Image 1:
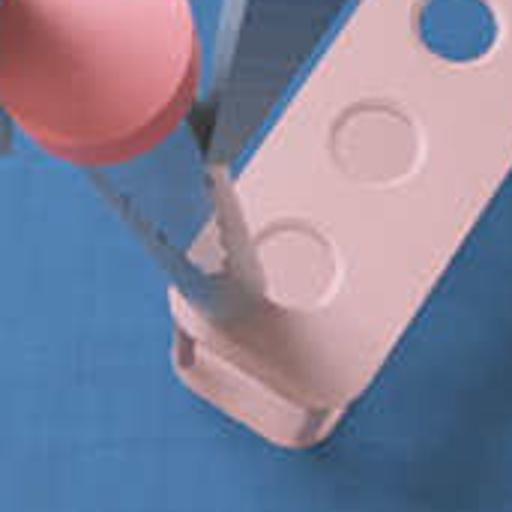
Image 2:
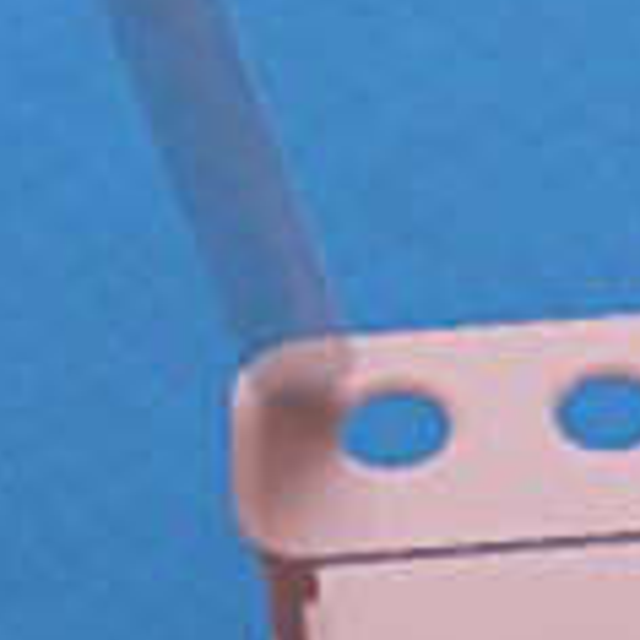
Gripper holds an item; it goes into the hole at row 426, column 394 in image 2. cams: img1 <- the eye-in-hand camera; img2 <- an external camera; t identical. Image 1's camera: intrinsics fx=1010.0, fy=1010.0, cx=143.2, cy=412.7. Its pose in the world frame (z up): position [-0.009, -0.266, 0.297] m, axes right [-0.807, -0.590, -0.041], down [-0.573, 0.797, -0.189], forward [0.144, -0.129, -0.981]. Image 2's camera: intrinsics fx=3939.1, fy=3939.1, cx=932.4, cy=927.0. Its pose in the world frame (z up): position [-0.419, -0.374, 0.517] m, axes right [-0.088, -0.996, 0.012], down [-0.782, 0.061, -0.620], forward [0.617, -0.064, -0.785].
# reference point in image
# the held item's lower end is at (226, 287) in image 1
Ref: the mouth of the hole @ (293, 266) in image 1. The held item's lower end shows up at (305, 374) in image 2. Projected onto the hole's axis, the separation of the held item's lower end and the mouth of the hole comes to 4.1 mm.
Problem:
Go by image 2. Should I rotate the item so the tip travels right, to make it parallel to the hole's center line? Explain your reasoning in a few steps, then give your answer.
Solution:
Tip at (305, 374)
50 mm back along its center line: (204, 108)
If it were straight, that would be at (265, 115)
The difference has a component of 60.2 px left
At about 7.14 px/mm, that's 60.2 / 7.14 = 8.4 mm
Its upper end leans asin(8.4 / 50) = 10° that way, so its tip points right
Final answer: no
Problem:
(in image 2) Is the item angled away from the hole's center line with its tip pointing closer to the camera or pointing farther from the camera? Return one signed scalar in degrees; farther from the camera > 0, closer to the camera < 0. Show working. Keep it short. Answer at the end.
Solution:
If it were straight, the item would be seen about 47° from end-on
It's seen about 52° from end-on
Its upper end leans 52 - 47 = 5° farther from the camera, so its tip points closer to the camera
Final answer: -5
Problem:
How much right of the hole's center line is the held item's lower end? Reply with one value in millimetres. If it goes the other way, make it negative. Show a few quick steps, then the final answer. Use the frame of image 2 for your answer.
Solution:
Tip at (305, 374), hole at (394, 426)
Gap along the axis ≈ 4.1 mm
Pushed straight in, it lands at (308, 393)
Its miss has a component of 80.5 px left
Scale that way ≈ 6.66 px/mm
Offset = 80.5 / 6.66 = 12.1 mm
Final answer: -12.1
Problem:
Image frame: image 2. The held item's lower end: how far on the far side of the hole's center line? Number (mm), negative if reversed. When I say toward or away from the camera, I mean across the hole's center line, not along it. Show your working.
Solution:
Image 2: tip at (305, 374), hole at (394, 426)
Image 1: tip at (226, 287), hole at (293, 266)
Let g be the gap along the axis, d the offset away from image 2's camera, and s the offset to the right in image 2
s ≈ -12.1 mm
In image 2 it looks 9.3 mm out along the axis: 0.72 g + 0.7 d + 0.01 s = 9.3
In image 1 it looks -11.6 mm across the axis (right is positive): -0.98 d + 0.21 s = -11.6
Solving: g = 4.1 mm, d = 9.2 mm
Final answer: 9.2
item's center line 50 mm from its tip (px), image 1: (188, 221)
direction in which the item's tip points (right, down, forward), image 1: [0.20, 0.08, 0.98]
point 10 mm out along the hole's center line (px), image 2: (388, 377)
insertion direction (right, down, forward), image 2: [-0.01, 0.62, 0.78]
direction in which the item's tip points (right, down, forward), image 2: [0.17, 0.65, 0.74]
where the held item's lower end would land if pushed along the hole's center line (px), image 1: (225, 293)
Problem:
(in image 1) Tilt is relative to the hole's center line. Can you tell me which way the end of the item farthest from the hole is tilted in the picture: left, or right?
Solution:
Left
